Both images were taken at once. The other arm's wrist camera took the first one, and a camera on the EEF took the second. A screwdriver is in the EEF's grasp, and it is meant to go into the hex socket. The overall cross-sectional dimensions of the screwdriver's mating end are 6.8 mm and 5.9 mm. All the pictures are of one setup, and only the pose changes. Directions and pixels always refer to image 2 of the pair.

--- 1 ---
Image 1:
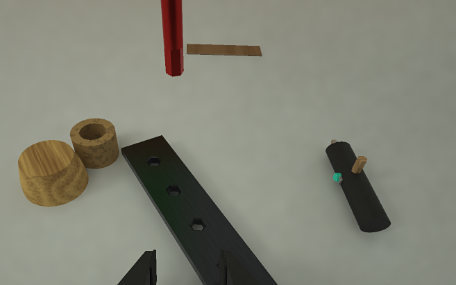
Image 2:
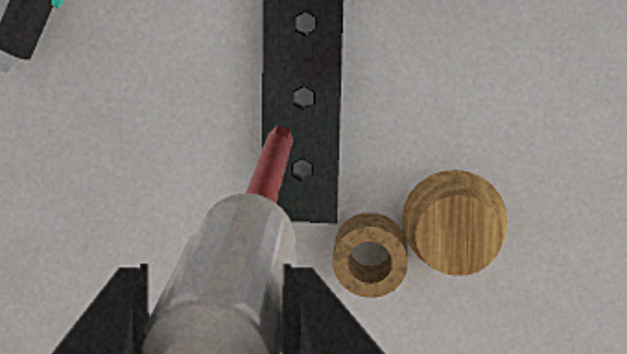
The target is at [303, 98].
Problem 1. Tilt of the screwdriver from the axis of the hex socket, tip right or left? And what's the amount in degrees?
1° left

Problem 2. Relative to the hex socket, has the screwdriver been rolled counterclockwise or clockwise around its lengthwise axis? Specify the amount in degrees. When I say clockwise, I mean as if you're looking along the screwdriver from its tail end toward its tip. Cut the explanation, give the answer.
15° counterclockwise

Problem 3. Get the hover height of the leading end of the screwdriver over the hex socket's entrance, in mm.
63.9

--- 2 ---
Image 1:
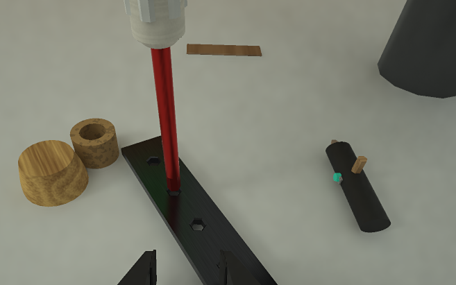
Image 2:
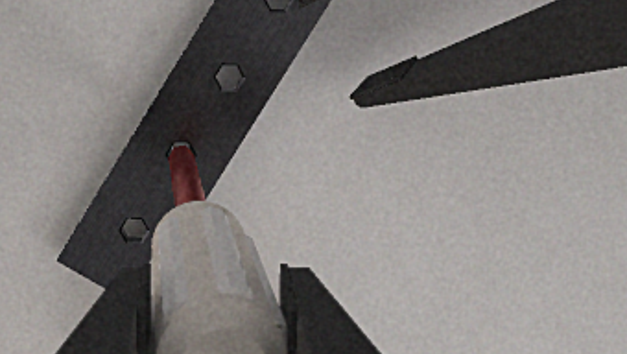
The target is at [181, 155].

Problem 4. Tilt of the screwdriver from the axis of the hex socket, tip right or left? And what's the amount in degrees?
3° left

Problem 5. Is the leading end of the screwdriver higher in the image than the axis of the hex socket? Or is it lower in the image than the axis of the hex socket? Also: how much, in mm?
0.1 mm higher

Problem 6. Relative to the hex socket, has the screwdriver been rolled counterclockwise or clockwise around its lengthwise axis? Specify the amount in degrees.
9° counterclockwise

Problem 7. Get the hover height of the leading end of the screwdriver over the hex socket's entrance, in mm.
2.2

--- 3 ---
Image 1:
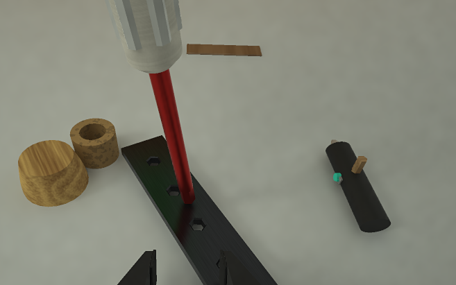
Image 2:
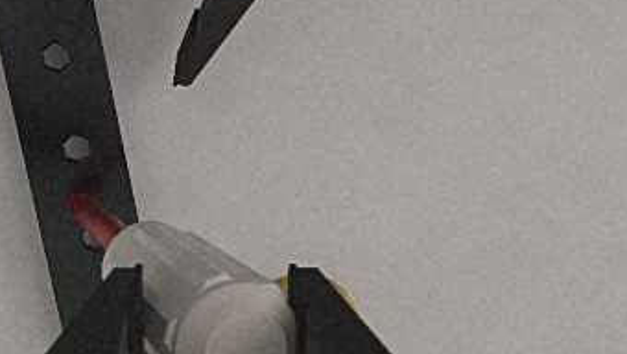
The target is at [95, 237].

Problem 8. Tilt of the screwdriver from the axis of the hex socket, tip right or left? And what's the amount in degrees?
10° left

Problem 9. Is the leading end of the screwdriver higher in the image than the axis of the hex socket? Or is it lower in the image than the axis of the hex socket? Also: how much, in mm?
9.9 mm higher

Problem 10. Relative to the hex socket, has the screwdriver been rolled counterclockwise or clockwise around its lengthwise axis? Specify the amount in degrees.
3° clockwise

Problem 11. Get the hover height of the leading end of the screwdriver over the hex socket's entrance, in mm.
2.1

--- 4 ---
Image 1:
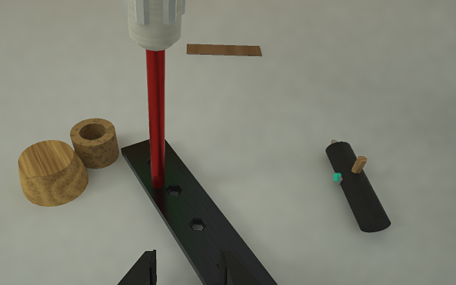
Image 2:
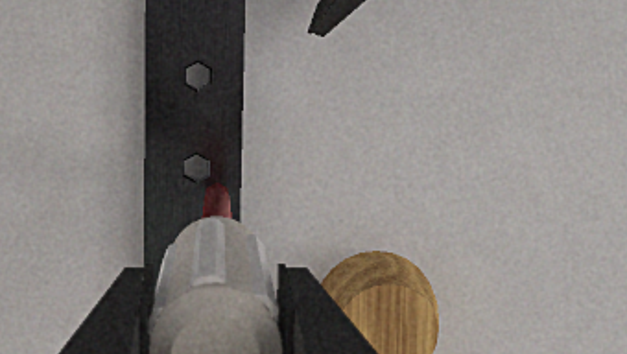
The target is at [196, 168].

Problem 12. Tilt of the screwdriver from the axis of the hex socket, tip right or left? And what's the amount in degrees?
1° right

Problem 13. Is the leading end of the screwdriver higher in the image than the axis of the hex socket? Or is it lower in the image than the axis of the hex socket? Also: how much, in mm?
7.2 mm lower

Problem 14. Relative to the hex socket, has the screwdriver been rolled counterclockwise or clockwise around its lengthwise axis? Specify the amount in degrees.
1° counterclockwise

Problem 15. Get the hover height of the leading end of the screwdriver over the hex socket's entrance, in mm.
0.3
